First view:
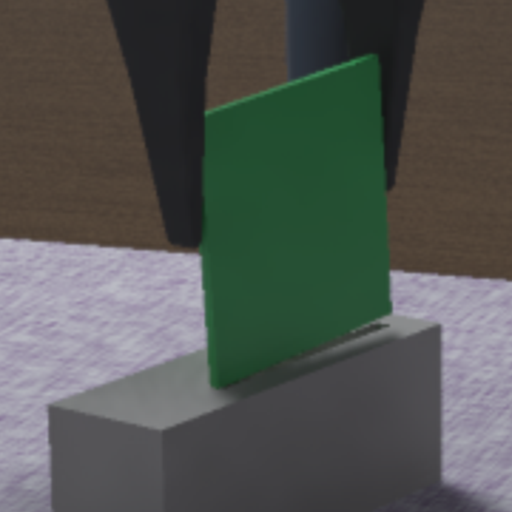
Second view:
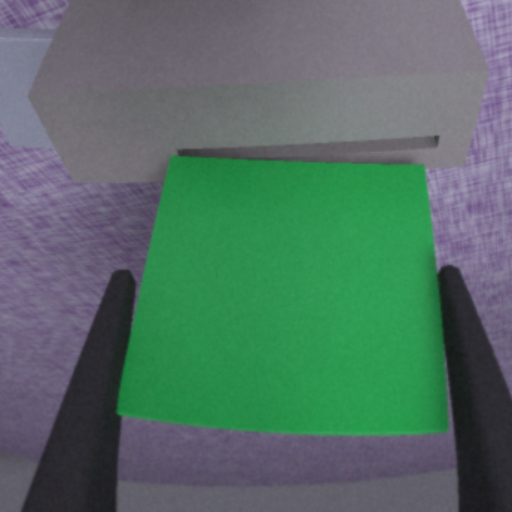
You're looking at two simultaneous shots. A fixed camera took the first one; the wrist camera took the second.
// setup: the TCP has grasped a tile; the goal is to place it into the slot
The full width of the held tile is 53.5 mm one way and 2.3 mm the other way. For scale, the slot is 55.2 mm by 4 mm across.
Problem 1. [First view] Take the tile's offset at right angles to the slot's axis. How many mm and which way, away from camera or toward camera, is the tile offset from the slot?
3.3 mm toward the camera.
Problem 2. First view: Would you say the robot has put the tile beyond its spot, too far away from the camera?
No
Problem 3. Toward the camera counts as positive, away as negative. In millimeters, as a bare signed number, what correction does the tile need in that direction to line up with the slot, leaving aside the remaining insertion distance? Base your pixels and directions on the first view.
-3.3
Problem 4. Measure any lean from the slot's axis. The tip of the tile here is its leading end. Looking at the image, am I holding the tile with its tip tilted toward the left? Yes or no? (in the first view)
No
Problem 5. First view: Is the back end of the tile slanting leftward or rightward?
It slants leftward.
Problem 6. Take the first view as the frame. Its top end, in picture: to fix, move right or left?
right
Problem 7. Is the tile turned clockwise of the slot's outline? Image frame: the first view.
Yes.
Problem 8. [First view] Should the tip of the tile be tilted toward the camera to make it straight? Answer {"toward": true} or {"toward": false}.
{"toward": true}
